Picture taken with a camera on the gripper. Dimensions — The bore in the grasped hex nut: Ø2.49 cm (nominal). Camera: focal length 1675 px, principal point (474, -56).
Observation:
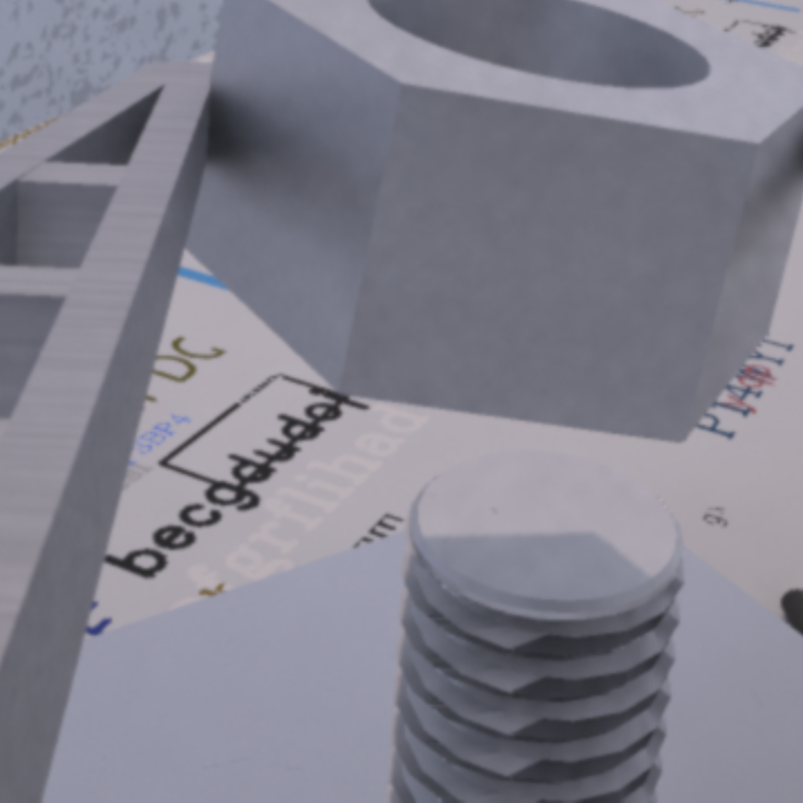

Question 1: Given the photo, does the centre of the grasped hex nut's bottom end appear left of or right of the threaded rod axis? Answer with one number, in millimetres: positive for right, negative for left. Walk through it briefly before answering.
Bottom at (480, 292), threaded rod at (546, 519)
Gap along the axis ≈ 25.8 mm
Pushed straight on, it lands at (456, 600)
Its miss has a component of 82.8 px left
Scale that way ≈ 12.42 px/mm
Offset = 82.8 / 12.42 = 6.7 mm
=> -6.7
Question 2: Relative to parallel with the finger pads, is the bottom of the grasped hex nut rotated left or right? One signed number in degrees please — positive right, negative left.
-8
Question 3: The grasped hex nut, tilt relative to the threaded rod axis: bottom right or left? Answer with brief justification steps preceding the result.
Bottom at (480, 292)
20 mm back along its center line: (537, 34)
If it were straight, that would be at (501, 32)
The difference has a component of 36.3 px right
At about 14.1 px/mm, that's 36.3 / 14.1 = 2.6 mm
Its top leans asin(2.6 / 20) = 7° that way, so its bottom points left
=> Left
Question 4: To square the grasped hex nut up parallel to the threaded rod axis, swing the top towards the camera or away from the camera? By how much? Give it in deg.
Towards, 3°
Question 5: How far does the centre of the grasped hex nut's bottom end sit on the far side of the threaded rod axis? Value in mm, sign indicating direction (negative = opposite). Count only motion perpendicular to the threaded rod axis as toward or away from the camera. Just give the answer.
-12.1
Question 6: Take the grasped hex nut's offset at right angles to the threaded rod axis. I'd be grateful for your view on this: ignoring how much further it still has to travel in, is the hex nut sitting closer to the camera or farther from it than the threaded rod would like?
closer
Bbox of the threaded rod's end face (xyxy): [418, 450, 675, 599]
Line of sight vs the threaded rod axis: 58°
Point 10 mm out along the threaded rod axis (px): (556, 412)
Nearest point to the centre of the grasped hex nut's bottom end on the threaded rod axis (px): (573, 234)
